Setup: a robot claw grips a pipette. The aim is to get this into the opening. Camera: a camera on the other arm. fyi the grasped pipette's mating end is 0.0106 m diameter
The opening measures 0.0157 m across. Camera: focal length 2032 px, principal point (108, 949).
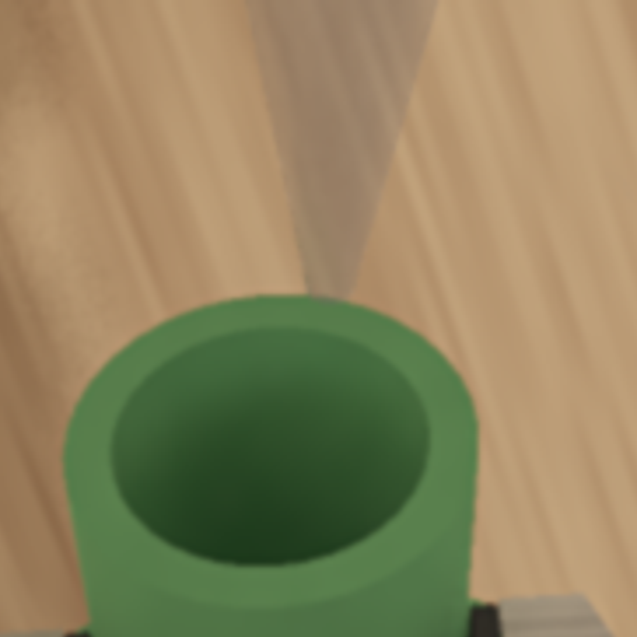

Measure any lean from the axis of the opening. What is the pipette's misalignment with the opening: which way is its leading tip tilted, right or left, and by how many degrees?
Left, 3 degrees
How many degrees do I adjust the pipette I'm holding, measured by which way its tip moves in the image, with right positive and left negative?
3°
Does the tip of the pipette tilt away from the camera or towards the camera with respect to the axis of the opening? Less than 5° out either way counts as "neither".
neither
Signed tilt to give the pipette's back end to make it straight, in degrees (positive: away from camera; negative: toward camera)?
-3°
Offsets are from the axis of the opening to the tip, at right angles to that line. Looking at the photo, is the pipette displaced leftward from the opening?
No
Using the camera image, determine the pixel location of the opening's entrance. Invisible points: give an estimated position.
(268, 442)
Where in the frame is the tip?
(330, 288)
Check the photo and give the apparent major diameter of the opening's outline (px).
320 px
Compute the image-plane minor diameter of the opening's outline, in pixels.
238 px
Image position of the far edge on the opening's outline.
(265, 327)
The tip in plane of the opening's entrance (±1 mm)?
No
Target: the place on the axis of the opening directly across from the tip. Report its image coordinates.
(260, 294)
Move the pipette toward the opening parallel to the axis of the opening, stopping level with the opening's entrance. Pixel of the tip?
(332, 437)
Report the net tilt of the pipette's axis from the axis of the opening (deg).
4°
